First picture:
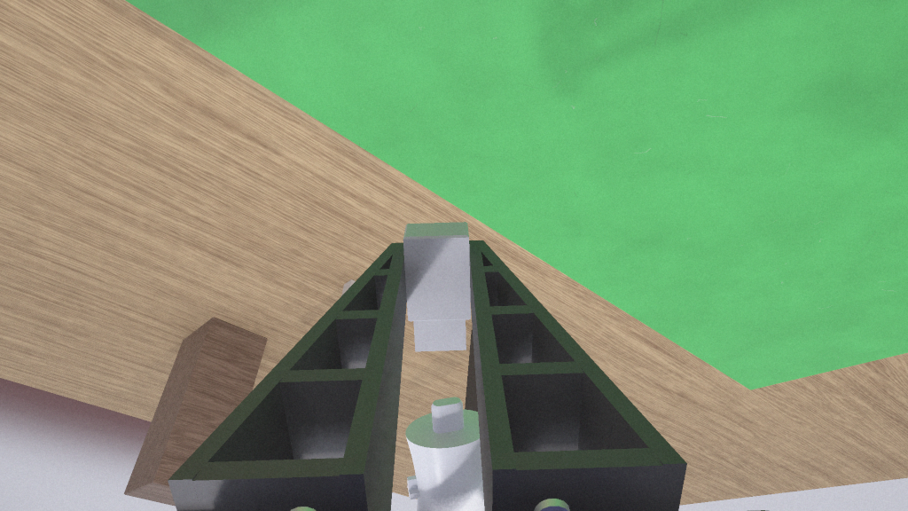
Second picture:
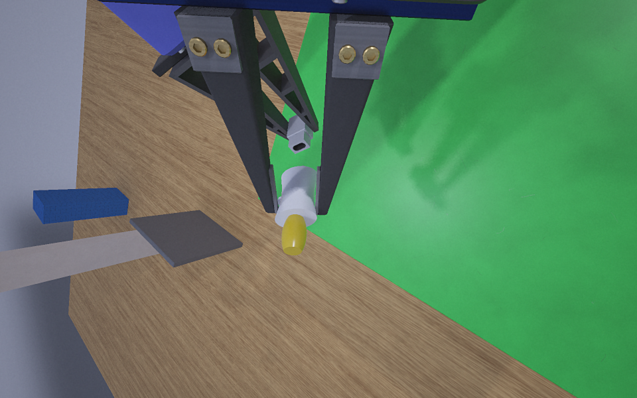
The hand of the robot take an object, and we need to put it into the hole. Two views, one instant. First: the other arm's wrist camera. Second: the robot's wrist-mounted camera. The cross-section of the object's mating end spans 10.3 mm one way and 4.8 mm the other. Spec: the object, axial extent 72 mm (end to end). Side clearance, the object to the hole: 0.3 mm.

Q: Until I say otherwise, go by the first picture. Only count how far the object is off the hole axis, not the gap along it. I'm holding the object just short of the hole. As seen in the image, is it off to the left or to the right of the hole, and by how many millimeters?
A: To the right, 1.1 mm

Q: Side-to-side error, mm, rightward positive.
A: 1.1 mm

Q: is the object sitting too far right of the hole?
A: yes

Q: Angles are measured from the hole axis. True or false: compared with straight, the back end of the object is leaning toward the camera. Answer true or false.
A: true

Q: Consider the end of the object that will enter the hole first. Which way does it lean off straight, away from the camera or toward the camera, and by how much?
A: Away from the camera, 4°

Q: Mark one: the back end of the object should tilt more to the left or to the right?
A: left

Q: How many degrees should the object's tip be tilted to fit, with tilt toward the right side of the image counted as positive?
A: 2°

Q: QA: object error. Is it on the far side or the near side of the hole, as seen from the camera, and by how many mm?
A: Far side, 2.1 mm
